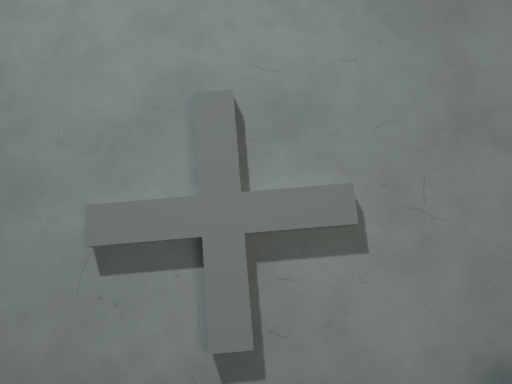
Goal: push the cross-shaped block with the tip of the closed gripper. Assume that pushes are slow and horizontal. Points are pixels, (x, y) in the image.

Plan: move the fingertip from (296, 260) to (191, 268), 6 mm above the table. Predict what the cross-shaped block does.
It slides, and turns clockwise by about 30° (seen from above).
